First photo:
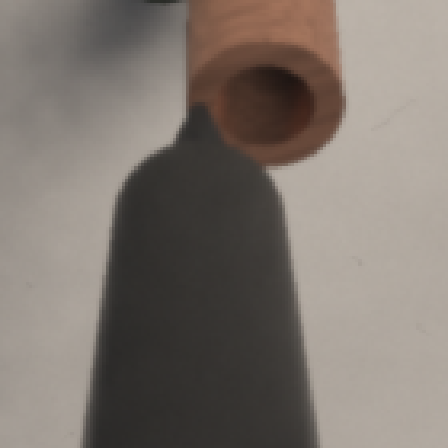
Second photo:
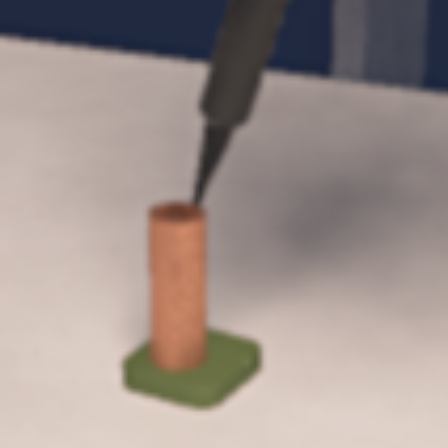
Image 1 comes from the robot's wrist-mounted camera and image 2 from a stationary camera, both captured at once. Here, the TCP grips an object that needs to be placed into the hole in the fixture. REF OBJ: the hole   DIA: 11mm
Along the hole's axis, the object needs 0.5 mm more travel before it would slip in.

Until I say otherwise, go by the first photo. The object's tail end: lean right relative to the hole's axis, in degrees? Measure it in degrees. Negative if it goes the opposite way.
0.8

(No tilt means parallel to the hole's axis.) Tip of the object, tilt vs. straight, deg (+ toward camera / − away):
-21.7°

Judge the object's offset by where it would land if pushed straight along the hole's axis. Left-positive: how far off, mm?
7.3 mm

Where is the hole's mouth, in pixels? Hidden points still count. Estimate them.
(265, 106)

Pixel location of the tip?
(198, 111)

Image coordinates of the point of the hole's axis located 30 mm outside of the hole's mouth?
(273, 294)

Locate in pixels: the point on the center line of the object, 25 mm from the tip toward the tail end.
(198, 180)

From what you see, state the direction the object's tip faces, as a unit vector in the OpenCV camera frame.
[0.00, -0.25, 0.97]

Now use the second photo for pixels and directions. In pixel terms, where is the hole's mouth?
(177, 212)

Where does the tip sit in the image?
(195, 204)

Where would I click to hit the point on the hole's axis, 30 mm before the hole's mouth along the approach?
(176, 119)

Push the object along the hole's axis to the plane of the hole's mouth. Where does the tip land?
(195, 206)

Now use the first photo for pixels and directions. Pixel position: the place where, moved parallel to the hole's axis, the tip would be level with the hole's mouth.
(198, 108)

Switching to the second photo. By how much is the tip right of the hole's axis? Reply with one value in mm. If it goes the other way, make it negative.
5.5

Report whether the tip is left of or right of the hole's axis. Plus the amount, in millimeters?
5.5 mm right
